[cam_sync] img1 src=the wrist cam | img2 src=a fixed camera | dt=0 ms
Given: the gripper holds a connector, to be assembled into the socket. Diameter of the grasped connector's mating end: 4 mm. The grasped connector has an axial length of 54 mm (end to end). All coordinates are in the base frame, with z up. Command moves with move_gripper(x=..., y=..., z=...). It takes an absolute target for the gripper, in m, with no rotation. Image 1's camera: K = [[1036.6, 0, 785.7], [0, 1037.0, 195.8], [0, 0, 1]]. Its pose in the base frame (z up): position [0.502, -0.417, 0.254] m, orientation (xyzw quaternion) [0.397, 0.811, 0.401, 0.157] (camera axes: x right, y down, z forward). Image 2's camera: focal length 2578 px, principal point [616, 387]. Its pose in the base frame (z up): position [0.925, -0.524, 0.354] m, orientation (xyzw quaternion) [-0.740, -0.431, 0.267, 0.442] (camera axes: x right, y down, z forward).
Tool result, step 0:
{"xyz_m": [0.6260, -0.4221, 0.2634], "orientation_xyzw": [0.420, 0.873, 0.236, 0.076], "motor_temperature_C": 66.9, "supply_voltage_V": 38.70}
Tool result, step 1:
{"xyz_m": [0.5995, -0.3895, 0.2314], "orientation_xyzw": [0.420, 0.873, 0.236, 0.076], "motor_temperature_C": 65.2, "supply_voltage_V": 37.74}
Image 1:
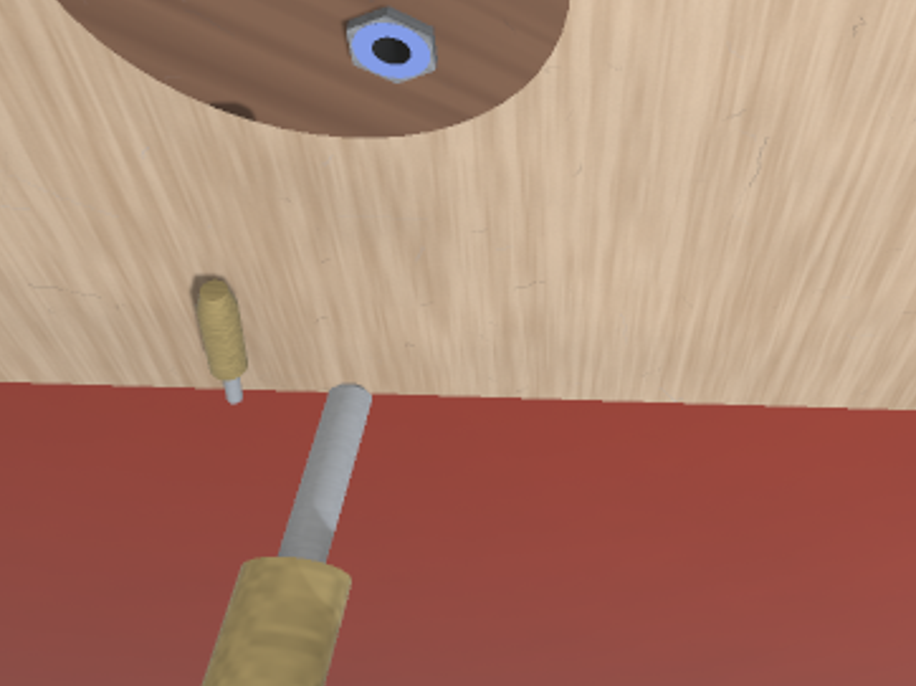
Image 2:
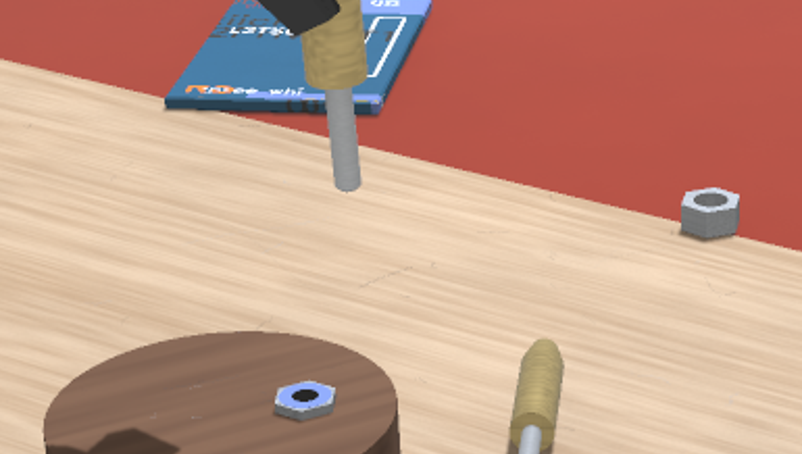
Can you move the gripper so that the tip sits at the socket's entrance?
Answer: move_gripper(x=0.5913, y=-0.3958, z=0.1943)
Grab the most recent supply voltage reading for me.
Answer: 37.74 V
